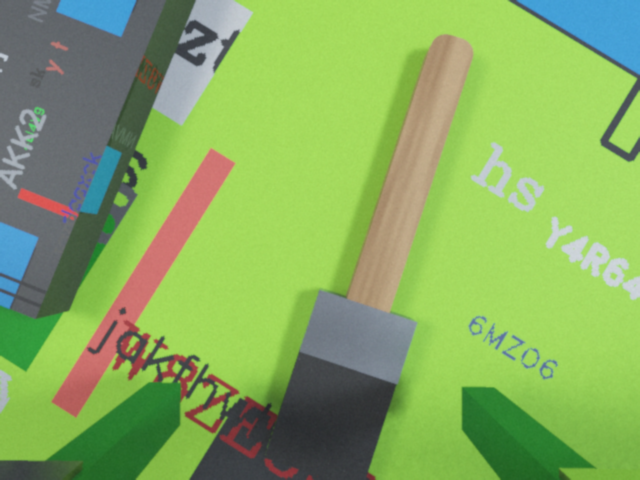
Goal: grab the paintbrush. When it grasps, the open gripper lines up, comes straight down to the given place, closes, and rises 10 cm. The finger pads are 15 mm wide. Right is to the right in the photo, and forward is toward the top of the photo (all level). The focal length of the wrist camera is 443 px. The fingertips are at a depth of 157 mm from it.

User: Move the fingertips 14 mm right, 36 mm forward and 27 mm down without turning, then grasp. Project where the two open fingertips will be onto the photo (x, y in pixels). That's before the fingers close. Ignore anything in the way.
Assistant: (238, 292) and (473, 294)

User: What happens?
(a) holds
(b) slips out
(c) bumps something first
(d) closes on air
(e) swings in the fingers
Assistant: a
